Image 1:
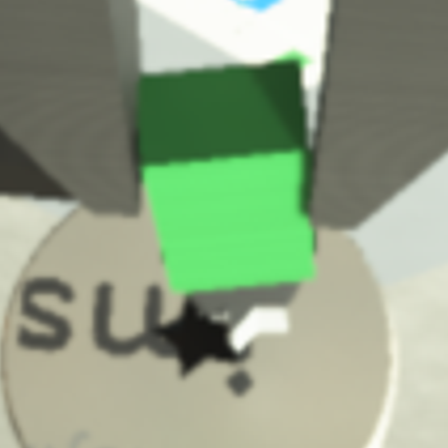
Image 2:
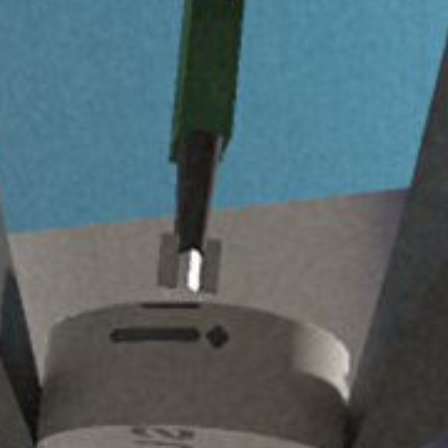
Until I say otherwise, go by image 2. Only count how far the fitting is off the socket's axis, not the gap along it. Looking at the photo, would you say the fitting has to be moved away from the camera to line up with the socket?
No

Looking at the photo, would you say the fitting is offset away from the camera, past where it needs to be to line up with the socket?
Yes

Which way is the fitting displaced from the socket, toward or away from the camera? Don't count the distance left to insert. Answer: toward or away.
away

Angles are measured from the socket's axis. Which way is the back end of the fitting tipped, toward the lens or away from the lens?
Toward the lens

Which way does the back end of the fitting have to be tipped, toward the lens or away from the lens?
Away from the lens
